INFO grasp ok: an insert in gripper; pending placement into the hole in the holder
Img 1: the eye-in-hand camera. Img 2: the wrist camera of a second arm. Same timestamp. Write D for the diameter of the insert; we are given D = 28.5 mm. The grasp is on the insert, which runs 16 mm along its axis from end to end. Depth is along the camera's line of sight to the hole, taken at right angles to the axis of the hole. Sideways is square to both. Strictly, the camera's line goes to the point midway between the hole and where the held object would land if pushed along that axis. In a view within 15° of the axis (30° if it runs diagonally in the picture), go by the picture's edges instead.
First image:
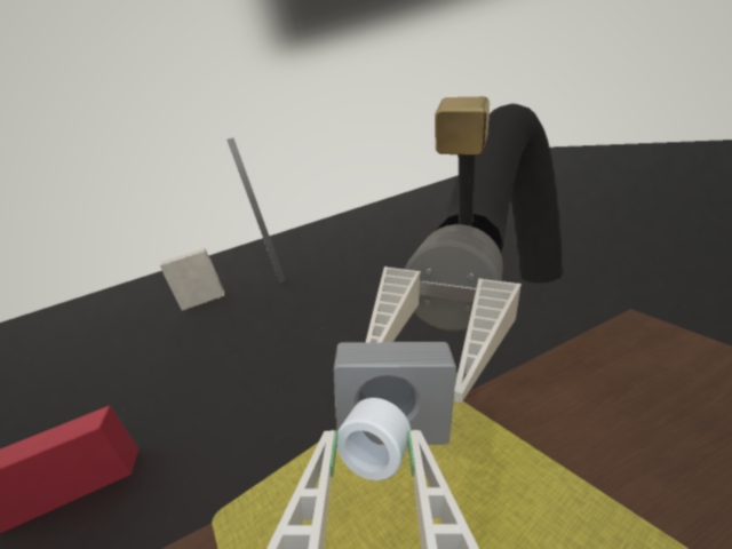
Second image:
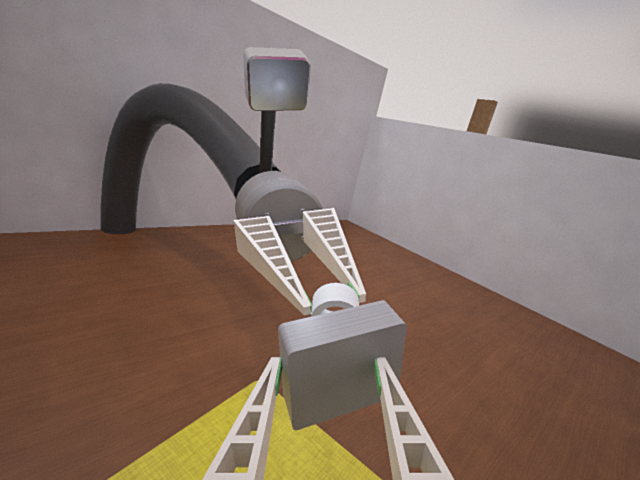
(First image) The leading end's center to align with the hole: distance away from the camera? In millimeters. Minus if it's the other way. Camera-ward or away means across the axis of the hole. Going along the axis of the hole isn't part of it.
2
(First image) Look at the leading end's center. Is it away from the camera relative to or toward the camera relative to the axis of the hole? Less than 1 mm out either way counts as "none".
Toward
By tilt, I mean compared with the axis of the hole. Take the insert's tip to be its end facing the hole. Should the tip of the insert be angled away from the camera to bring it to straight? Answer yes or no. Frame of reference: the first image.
no
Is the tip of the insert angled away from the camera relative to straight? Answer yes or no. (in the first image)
yes
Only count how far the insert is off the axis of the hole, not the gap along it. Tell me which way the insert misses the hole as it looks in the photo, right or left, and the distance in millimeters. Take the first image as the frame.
Left, 4 millimeters
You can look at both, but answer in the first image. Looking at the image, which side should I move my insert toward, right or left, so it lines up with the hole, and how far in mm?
Right, 4 mm
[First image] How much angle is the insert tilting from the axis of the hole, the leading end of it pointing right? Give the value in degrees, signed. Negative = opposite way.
21
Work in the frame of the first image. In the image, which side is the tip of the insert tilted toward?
Right
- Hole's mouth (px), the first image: [387, 402]
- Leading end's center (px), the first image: [380, 426]
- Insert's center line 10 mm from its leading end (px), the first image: [372, 441]
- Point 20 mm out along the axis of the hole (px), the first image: [389, 434]
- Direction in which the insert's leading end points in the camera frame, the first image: [0.35, -0.24, 0.90]
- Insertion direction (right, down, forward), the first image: [-0.01, -0.36, 0.93]
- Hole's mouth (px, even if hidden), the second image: [340, 342]
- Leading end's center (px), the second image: [335, 319]
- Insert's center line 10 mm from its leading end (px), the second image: [335, 307]
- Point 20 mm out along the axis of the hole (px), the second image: [327, 319]
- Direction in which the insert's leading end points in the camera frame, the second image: [-0.02, 0.50, -0.86]
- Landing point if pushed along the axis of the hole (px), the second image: [347, 338]
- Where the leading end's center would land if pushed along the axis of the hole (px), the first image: [379, 400]
